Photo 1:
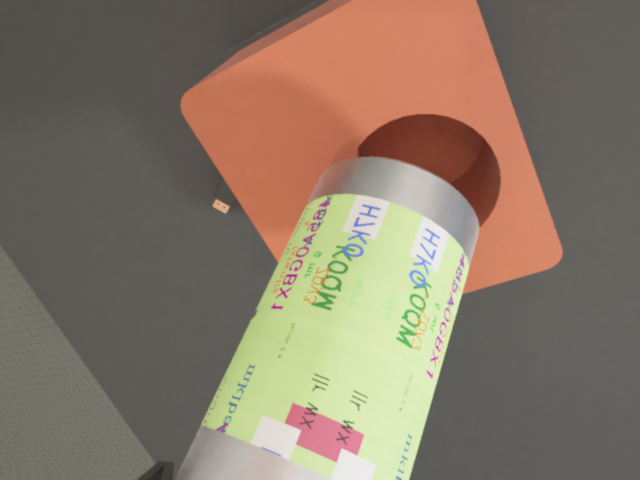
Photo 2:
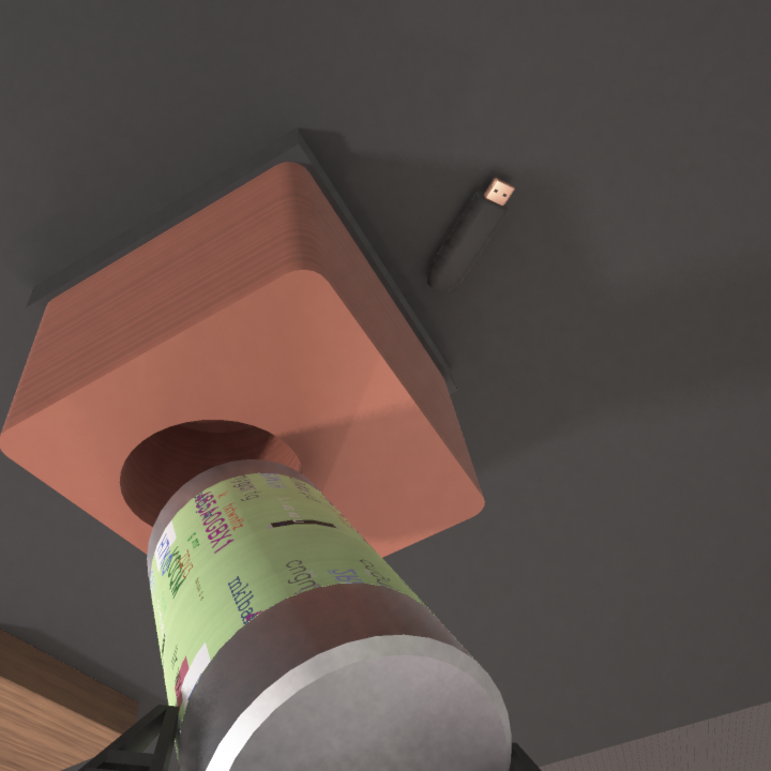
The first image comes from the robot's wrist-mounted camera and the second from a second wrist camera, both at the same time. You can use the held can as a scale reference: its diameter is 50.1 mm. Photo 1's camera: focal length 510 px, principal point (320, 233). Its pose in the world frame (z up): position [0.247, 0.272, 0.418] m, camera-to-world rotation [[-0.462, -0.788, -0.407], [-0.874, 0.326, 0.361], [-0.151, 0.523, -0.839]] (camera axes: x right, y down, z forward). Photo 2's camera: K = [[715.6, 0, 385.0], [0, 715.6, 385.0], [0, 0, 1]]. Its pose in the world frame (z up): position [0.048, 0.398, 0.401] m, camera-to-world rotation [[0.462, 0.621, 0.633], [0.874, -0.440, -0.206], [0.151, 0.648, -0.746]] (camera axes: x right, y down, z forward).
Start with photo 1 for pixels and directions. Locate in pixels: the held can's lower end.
(396, 207)
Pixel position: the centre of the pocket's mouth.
(421, 187)
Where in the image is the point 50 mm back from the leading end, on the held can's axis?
(338, 360)
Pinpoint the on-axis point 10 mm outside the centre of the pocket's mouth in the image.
(421, 201)
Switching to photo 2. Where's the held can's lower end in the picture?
(244, 547)
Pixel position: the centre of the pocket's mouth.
(214, 484)
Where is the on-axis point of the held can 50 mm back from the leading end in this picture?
(289, 639)
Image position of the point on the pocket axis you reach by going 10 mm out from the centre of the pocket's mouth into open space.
(213, 511)
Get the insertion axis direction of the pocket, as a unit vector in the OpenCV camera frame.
[-0.15, -0.65, 0.75]
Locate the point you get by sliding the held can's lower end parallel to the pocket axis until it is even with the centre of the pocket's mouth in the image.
(243, 488)
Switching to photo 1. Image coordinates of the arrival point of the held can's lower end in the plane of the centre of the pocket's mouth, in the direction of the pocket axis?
(398, 177)
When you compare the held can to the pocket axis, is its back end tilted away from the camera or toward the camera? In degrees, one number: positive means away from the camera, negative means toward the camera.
+28
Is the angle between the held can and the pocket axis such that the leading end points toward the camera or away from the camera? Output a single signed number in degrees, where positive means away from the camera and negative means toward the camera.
-28
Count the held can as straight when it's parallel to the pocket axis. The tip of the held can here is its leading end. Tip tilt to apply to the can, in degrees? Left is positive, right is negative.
+16°
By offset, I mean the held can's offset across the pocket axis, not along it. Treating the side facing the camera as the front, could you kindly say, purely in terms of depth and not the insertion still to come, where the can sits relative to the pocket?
In front of it
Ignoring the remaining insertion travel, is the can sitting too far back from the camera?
No.
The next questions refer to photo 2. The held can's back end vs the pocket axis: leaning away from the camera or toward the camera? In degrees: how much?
toward, 30 degrees
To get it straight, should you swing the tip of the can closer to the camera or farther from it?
closer
